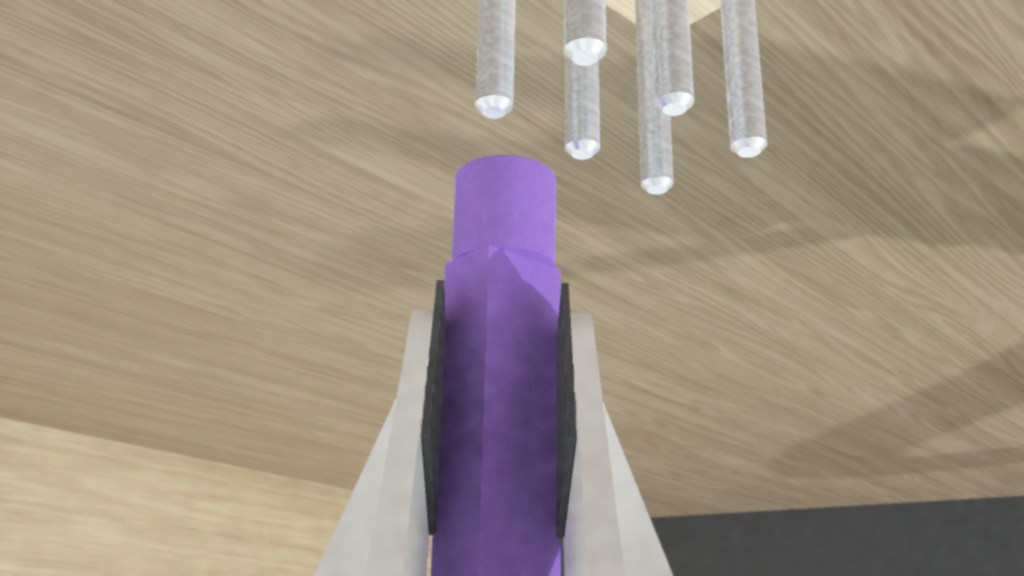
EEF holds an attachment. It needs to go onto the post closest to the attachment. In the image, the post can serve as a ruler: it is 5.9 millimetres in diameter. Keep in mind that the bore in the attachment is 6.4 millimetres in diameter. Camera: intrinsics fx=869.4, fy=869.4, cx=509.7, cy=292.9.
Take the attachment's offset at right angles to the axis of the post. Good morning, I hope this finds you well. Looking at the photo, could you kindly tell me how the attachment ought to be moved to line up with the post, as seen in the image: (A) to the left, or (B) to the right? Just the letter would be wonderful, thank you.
A
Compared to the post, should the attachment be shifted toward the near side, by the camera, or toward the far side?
Toward the near side, 5.3 mm.
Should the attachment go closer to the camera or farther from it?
Closer
